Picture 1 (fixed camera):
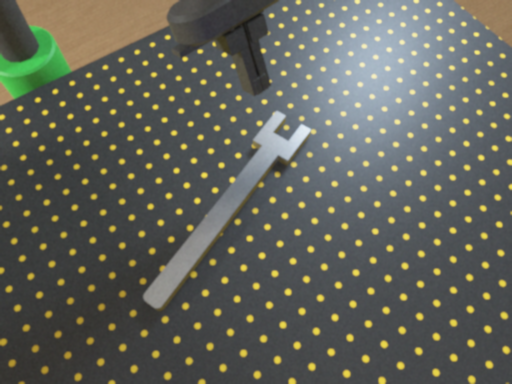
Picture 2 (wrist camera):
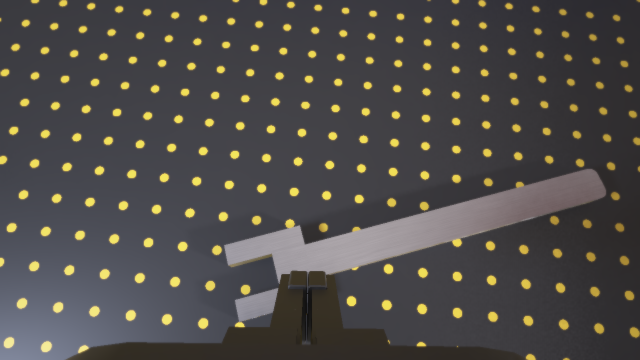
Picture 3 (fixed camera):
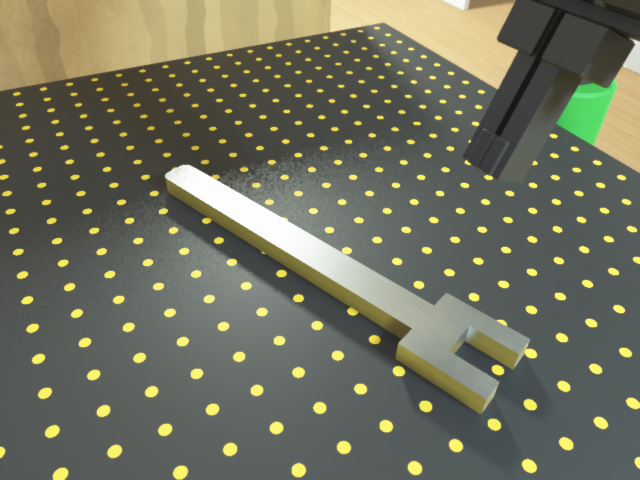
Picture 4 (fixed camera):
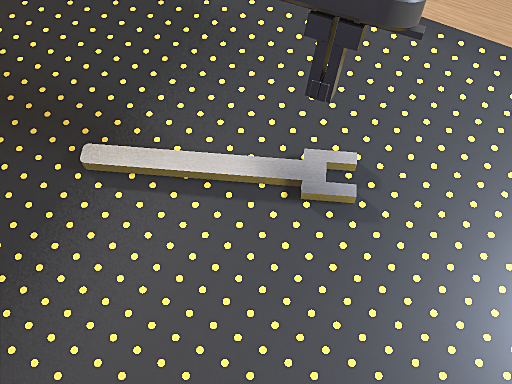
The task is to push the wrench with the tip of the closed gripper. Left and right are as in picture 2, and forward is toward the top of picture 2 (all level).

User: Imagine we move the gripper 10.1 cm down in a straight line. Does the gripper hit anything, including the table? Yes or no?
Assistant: Yes
